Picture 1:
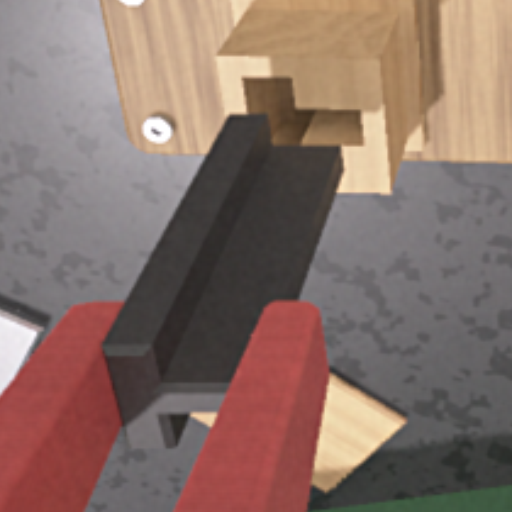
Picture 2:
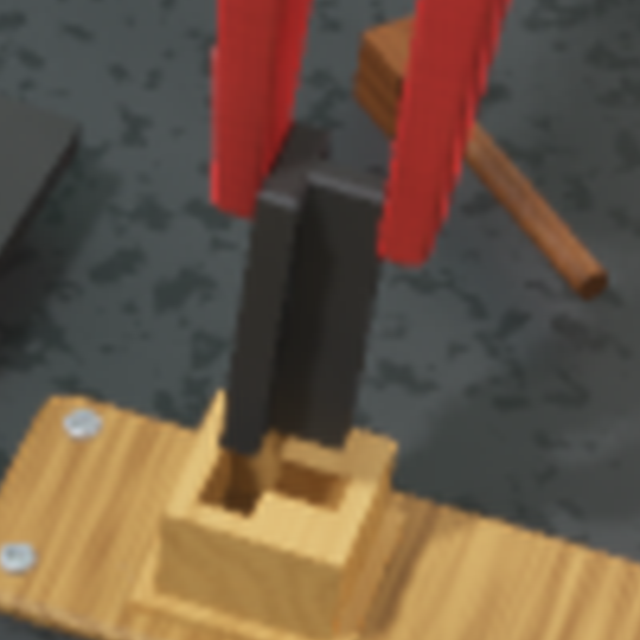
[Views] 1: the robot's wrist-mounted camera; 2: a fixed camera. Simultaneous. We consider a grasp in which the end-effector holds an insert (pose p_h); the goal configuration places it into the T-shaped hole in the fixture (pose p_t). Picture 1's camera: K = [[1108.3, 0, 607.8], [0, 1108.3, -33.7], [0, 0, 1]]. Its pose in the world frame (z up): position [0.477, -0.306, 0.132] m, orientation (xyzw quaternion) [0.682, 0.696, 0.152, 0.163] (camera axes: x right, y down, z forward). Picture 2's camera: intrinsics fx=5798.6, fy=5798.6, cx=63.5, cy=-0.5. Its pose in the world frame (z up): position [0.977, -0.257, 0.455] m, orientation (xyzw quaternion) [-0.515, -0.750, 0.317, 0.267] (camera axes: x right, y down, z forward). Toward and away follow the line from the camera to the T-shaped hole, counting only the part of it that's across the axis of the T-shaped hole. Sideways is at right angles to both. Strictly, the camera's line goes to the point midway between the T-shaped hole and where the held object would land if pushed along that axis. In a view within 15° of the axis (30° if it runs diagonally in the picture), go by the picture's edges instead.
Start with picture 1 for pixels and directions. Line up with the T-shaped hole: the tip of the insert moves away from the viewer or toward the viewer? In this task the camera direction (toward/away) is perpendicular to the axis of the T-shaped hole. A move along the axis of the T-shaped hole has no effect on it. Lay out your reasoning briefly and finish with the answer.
Picture 1: tip at (291, 154), T-shaped hole at (305, 126)
Picture 2: tip at (289, 429), T-shaped hole at (280, 476)
Let g be the gap along the axis, d the offset away from picture 1's camera, and s the offset to the right in picture 1
s ≈ -0.1 mm
In picture 1 it looks 3.5 mm out along the axis: 0.61 g + 0.8 d = 3.5
In picture 2 it looks 5.1 mm out along the axis: 0.7 g - 0.56 d - 0.44 s = 5.1
Solving: g = 6.7 mm, d = -0.7 mm
Answer: Away
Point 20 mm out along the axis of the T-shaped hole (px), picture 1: (256, 231)
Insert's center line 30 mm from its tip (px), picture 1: (209, 341)
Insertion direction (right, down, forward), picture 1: [0.02, -0.43, 0.90]
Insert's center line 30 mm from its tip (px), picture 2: (324, 223)
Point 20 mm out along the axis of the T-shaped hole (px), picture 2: (299, 341)
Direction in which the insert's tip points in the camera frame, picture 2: [-0.09, 0.74, 0.66]
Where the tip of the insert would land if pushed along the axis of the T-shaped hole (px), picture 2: (283, 473)
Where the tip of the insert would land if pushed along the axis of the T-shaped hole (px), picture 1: (306, 122)
